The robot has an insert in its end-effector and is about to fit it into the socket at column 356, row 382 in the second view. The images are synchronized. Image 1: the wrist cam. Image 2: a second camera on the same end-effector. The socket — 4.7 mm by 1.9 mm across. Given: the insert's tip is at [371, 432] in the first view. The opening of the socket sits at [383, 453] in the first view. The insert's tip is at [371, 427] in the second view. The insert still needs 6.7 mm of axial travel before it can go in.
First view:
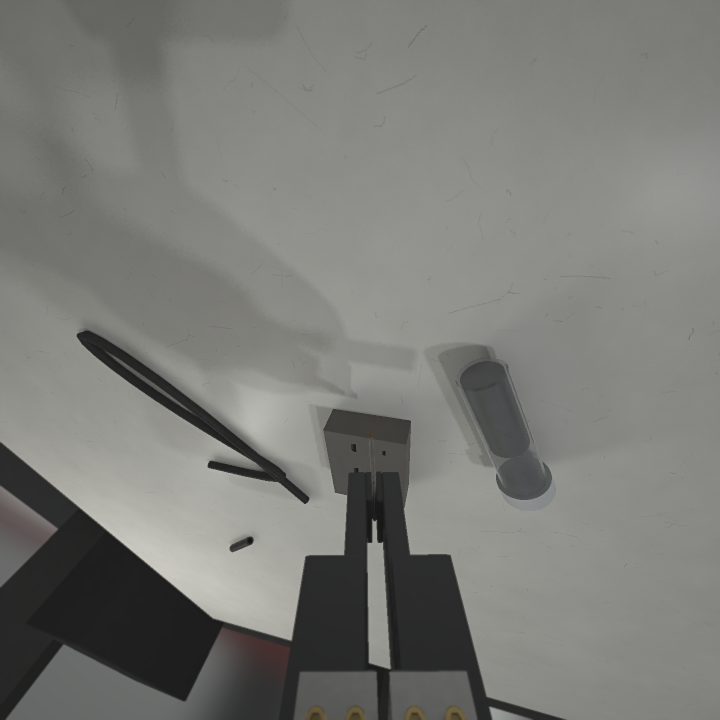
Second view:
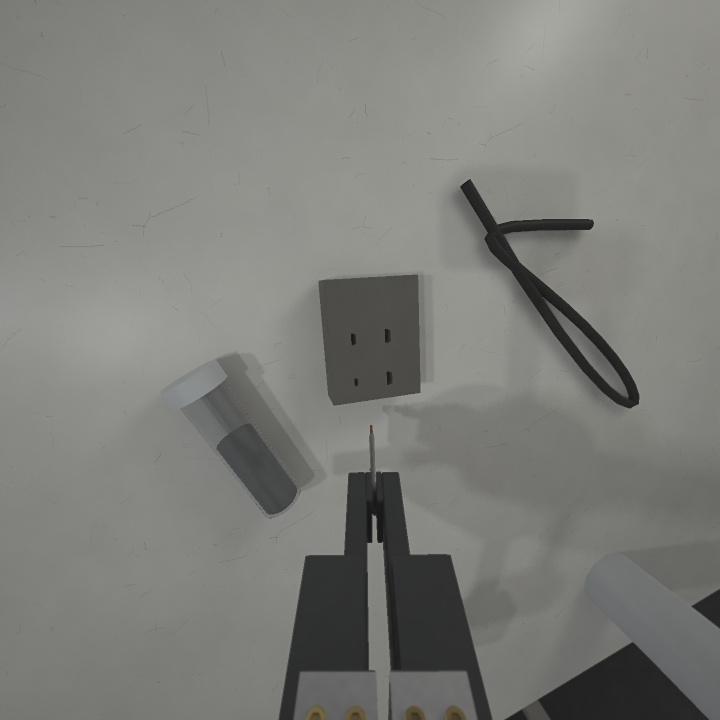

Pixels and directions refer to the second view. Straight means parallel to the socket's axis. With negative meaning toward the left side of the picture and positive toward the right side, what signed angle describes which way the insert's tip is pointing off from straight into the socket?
+15°
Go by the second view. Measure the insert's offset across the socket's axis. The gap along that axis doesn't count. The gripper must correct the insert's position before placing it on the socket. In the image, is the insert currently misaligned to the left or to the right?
To the right
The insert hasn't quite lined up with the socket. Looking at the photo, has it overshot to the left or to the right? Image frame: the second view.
It has overshot to the right.
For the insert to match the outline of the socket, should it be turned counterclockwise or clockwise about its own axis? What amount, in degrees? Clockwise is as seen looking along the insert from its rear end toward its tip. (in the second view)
Hard to tell from this view: somewhere between 13° clockwise and 20° counterclockwise. A closer look or another angle would help.
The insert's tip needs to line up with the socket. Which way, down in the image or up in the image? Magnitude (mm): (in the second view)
24.7 mm up
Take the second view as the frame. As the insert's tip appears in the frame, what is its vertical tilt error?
Tip tilted up
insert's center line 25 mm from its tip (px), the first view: [372, 463]
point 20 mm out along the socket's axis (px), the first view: [376, 481]
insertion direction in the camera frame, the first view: [0.27, -0.58, 0.77]
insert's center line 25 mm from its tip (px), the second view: [372, 458]
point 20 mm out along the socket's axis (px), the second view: [366, 393]
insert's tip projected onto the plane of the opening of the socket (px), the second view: [367, 423]
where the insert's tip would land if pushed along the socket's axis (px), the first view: [374, 423]
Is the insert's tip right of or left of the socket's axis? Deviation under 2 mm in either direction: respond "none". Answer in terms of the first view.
left
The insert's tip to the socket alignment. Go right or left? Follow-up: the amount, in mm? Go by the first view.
10.4 mm right
